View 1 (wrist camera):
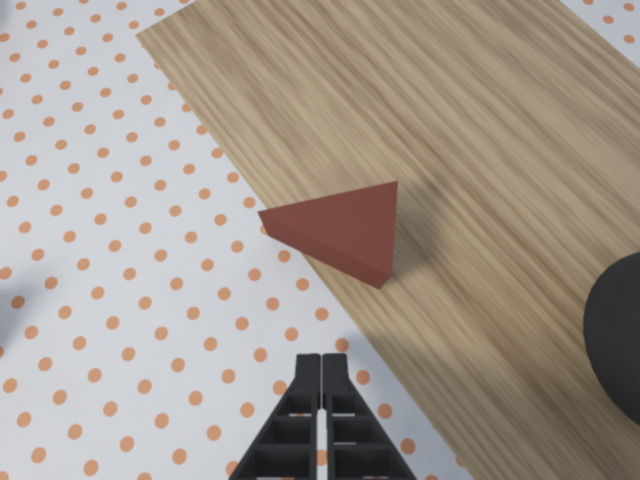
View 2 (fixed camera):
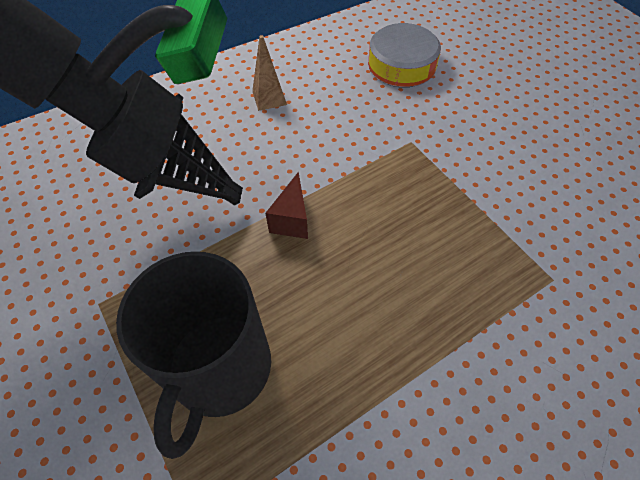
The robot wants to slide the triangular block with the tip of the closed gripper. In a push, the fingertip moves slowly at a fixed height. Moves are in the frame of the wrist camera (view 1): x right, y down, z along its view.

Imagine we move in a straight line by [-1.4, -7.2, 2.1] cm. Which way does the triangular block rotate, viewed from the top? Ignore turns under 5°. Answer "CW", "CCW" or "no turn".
CW

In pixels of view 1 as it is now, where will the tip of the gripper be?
[289, 182]

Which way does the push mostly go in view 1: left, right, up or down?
up

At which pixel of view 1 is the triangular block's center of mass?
[346, 234]

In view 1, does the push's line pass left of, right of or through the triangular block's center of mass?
Left of it

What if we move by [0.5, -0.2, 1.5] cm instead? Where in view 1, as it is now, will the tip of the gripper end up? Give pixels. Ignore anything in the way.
[333, 346]

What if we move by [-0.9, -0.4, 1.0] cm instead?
[299, 344]

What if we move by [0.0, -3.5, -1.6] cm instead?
[321, 274]

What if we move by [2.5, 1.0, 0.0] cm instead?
[386, 386]
